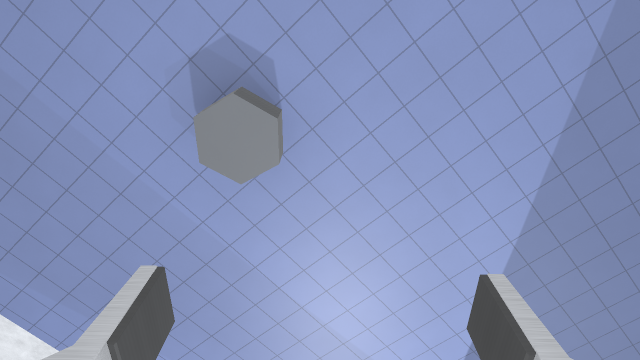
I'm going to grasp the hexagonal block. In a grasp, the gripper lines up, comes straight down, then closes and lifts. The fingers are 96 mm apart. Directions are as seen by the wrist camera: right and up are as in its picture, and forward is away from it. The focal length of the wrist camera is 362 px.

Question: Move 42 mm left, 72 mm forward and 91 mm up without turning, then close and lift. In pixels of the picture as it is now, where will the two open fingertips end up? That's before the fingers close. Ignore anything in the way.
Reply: [146, 73] and [332, 77]

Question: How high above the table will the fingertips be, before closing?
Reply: 4 mm

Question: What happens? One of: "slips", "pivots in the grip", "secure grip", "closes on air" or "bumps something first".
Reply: slips
